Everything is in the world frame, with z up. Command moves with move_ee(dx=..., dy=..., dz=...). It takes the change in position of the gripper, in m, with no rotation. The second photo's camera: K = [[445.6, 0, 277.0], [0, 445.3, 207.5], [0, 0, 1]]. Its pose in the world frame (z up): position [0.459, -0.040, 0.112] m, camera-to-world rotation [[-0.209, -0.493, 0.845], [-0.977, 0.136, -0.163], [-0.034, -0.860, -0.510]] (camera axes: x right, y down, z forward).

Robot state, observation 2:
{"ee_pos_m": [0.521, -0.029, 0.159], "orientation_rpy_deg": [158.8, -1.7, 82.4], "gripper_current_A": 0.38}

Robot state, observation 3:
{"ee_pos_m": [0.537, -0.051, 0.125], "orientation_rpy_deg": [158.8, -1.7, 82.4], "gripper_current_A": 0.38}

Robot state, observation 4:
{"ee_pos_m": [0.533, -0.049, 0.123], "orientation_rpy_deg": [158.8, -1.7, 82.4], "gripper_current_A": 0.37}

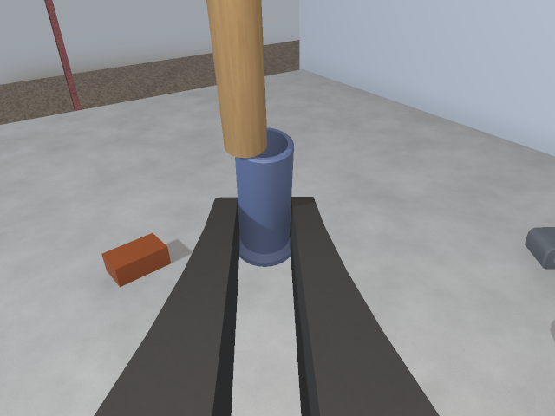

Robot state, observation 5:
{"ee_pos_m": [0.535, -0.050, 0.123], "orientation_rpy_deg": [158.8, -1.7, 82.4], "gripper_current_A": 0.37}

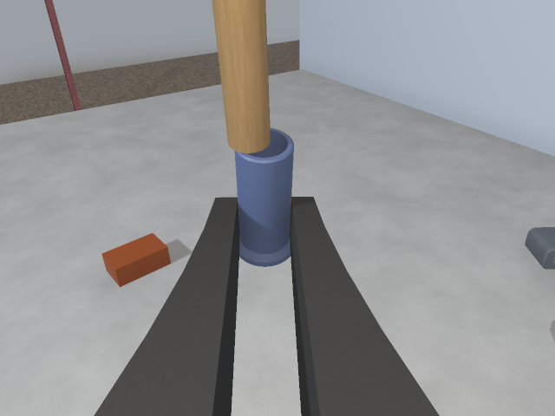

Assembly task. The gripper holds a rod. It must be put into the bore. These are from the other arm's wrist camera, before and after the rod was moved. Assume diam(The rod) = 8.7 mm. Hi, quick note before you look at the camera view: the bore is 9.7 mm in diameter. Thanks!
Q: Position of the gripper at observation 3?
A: [0.537, -0.051, 0.125]
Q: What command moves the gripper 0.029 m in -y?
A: move_ee(dx=0.000, dy=-0.029, dz=0.000)
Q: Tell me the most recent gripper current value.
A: 0.37 A
